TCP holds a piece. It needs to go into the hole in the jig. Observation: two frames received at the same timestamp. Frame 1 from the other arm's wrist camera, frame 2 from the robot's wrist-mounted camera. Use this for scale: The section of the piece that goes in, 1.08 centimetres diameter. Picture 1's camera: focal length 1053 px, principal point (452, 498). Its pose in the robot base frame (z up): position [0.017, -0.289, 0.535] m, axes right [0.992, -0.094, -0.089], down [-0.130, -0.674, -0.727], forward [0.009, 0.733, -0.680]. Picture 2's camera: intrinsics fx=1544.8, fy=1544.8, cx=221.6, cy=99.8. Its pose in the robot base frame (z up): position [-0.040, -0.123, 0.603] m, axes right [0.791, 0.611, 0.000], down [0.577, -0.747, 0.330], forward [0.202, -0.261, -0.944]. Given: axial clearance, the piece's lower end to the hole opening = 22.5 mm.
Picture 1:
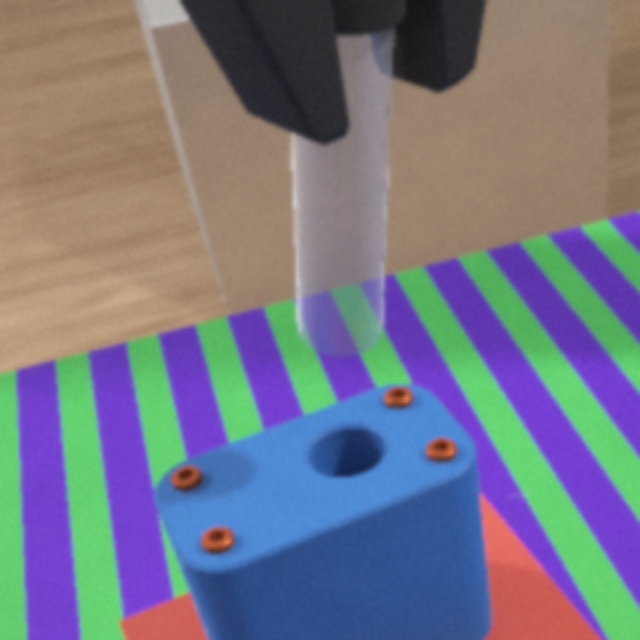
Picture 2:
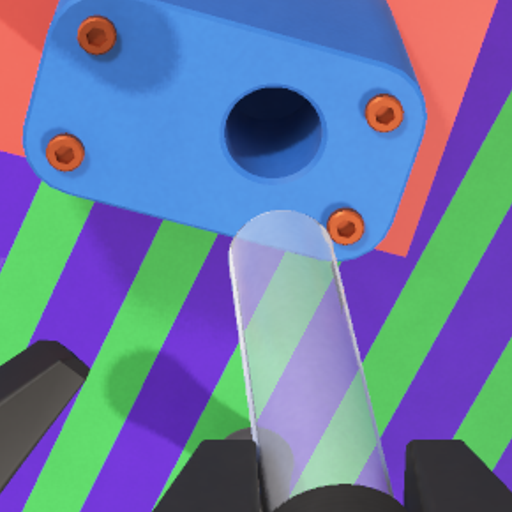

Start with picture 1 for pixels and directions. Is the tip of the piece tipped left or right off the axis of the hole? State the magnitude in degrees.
left, 9°
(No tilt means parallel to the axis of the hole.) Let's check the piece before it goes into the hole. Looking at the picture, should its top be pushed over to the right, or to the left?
Left
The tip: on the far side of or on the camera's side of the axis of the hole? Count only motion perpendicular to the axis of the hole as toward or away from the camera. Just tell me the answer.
camera's side
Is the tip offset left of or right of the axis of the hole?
right
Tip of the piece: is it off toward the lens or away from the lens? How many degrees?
Away from the lens, 6°
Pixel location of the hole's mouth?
(347, 449)
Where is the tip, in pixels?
(340, 332)
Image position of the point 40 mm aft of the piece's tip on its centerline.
(340, 24)
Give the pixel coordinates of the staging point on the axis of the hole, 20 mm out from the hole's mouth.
(323, 336)
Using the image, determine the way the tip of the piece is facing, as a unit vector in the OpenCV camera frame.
[-0.08, 0.68, 0.73]
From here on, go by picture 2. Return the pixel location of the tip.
(279, 249)
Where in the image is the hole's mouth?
(273, 134)
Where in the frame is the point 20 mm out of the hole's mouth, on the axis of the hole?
(279, 202)
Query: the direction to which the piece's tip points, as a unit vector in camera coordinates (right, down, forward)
[-0.07, -0.48, 0.87]
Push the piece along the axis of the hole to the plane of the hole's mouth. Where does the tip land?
(273, 168)
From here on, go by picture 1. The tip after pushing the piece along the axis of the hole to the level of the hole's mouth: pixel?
(365, 461)
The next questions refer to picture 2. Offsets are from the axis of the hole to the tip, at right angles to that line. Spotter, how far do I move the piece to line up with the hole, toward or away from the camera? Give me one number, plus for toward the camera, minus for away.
+4.2 mm
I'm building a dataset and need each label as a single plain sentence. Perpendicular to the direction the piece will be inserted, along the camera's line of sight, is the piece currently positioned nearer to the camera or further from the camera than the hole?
It is positioned further from the camera.
